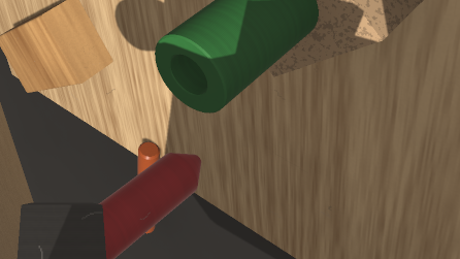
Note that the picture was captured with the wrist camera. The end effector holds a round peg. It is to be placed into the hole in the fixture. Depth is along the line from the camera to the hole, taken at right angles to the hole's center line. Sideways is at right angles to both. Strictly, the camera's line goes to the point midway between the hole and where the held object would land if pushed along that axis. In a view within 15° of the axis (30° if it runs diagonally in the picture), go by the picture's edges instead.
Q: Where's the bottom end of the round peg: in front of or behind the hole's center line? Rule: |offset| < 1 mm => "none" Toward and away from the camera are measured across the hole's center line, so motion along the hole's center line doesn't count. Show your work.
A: Tip at [196, 159], hole at [187, 75]
Gap along the axis ≈ 12.9 mm
Pushed straight in, it lands at [238, 121]
Its miss has a component of 7.4 px toward the viewer
Scale that way ≈ 2.85 px/mm
Offset = 7.4 / 2.85 = 2.6 mm
So: in front

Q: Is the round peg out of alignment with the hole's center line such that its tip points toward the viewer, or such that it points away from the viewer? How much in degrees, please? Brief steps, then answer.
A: If it were straight, the round peg would be seen about 60° from end-on
It's seen about 54° from end-on
Its back end leans 60 - 54 = 6° toward the viewer, so its tip points away from the viewer
So: 6 degrees away

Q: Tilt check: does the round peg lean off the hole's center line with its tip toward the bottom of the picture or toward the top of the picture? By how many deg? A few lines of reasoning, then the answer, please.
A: Tip at [196, 159]
20 mm back along its center line: [120, 219]
If it were straight, that would be at [120, 228]
The difference has a component of 7.5 px toward the top of the picture
At about 6.33 px/mm, that's 7.5 / 6.33 = 1.2 mm
Its back end leans asin(1.2 / 20) = 3° that way, so its tip points toward the bottom of the picture
So: 3 degrees down

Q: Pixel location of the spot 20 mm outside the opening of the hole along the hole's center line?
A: [119, 128]
